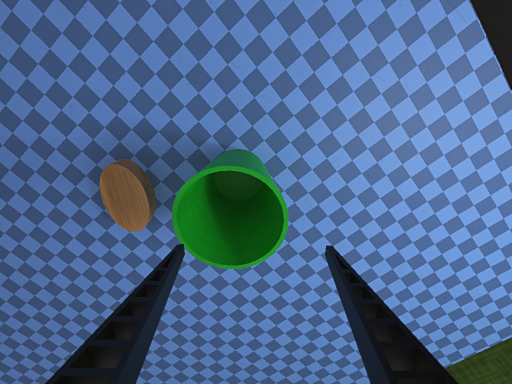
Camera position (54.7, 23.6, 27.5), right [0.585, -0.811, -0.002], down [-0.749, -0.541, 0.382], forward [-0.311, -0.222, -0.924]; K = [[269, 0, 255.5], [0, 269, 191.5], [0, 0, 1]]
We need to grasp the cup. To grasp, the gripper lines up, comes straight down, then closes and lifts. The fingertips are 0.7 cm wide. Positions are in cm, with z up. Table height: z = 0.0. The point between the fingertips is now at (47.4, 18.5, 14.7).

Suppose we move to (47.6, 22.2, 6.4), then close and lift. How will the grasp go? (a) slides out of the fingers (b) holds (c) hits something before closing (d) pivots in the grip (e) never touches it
c

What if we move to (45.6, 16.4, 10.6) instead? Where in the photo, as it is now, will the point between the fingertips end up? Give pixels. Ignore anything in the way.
(263, 249)

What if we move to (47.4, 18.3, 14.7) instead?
(257, 251)

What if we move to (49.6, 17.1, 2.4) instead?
(279, 169)

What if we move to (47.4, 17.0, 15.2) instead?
(276, 268)

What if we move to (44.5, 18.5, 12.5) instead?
(230, 260)

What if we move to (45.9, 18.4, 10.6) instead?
(243, 233)

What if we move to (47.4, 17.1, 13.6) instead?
(273, 251)

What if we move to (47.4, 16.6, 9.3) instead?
(275, 221)
